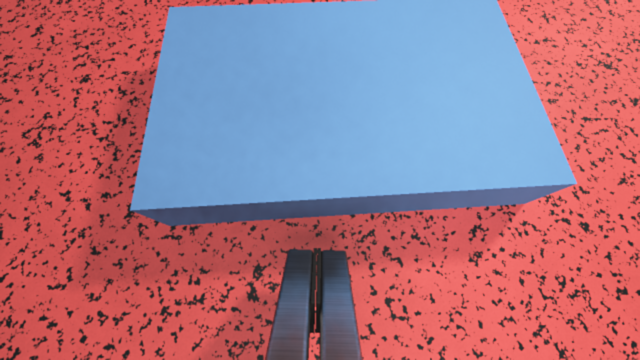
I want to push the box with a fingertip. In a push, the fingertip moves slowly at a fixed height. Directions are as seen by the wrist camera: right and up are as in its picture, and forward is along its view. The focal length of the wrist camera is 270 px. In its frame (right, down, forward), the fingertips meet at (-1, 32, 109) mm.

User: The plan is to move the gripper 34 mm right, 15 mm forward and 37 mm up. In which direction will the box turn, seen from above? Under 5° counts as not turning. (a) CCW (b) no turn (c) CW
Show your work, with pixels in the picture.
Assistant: The push goes from (316, 260) to (391, 169).
In the picture, it goes mostly up.
The center of mass is at (343, 103).
The push's line passes right of the center of mass.
Pushing up, right of the center of mass, turns it counterclockwise.
Answer: a
